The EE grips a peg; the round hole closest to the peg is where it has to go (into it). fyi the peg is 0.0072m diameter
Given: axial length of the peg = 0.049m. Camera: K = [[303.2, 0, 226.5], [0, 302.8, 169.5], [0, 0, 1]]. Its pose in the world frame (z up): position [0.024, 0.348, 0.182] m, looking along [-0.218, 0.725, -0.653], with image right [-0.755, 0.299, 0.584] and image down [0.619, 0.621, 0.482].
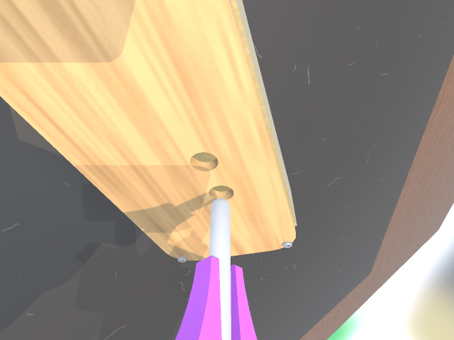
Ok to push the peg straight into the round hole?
Yes. It's lined up and straight, so slide it straight in.

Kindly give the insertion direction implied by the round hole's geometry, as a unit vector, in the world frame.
[-0.61, 0.00, -0.79]

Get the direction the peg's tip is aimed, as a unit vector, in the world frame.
[-0.61, 0.00, -0.79]

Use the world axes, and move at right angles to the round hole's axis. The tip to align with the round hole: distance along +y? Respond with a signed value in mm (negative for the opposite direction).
0

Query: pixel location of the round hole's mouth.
x=221, y=193

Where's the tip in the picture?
x=220, y=200

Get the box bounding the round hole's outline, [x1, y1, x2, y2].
[209, 185, 233, 200]

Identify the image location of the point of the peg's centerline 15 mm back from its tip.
x=220, y=235

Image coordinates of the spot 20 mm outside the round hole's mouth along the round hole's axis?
x=220, y=239

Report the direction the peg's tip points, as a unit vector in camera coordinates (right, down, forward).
[0.00, -0.76, 0.65]

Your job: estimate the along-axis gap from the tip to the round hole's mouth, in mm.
3

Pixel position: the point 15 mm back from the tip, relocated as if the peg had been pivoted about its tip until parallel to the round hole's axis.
x=220, y=235

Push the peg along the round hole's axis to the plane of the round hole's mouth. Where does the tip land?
x=220, y=192

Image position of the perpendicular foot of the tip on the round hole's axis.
x=221, y=200

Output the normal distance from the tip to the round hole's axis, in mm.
0

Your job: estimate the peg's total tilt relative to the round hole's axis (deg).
0
